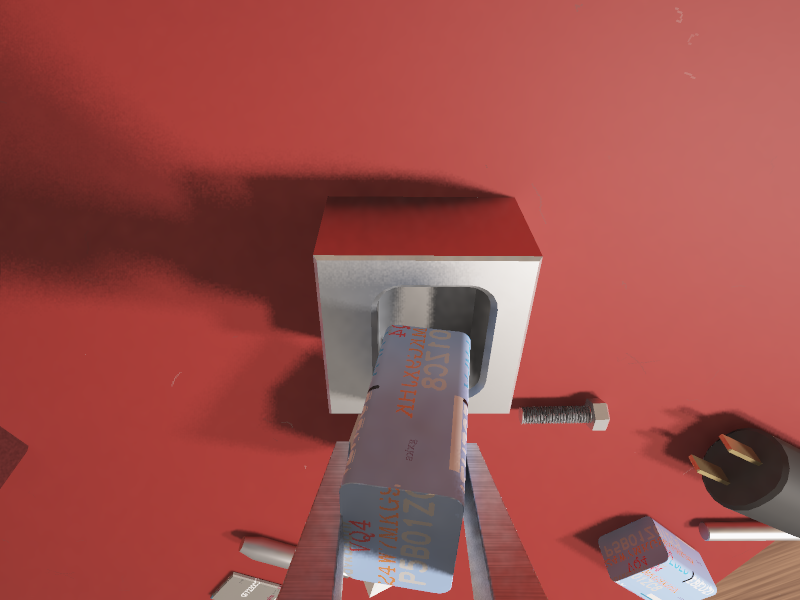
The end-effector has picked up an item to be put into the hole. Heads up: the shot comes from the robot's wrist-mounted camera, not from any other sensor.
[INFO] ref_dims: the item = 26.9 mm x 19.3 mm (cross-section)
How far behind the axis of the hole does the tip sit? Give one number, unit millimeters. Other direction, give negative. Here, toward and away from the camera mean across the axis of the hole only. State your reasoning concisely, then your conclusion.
Tip at [424, 374], hole at [431, 347]
Gap along the axis ≈ 2.5 mm
Pushed straight in, it lands at [424, 366]
Its miss has a component of 18.2 px away from the viewer
Scale that way ≈ 3.1 px/mm
Offset = 18.2 / 3.1 = 5.9 mm
Answer: 5.9
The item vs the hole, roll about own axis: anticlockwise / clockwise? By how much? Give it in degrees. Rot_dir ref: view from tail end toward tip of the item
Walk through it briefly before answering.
Across its tip, its midline runs from [384, 369] to [465, 379]
Matched to the hole, that would run from [384, 369] to [465, 378]
So it's rolled about 1° clockwise
Answer: clockwise, 1°
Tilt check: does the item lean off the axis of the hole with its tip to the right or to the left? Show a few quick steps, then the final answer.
Tip at [424, 374]
30 mm back along its center line: [408, 479]
If it were straight, that would be at [433, 488]
The difference has a component of 23.9 px to the left
At about 5.35 px/mm, that's 23.9 / 5.35 = 4.5 mm
Its tail end leans asin(4.5 / 30) = 9° that way, so its tip points to the right
Answer: right
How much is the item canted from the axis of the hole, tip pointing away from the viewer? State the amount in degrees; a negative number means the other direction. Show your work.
Tip at [424, 374]
30 mm back along its center line: [408, 479]
If it were straight, that would be at [433, 488]
The difference has a component of 8.5 px toward the viewer
At about 3.15 px/mm, that's 8.5 / 3.15 = 2.7 mm
Its tail end leans asin(2.7 / 30) = 5° that way, so its tip points away from the viewer
Answer: 5
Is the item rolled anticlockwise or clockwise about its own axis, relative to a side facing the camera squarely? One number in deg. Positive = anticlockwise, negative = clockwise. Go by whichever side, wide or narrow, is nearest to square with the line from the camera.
3
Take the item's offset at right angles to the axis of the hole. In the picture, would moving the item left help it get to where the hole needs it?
No
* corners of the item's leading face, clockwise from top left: [385, 323], [471, 332], [459, 420], [383, 410]
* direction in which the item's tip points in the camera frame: [0.15, -0.52, 0.84]
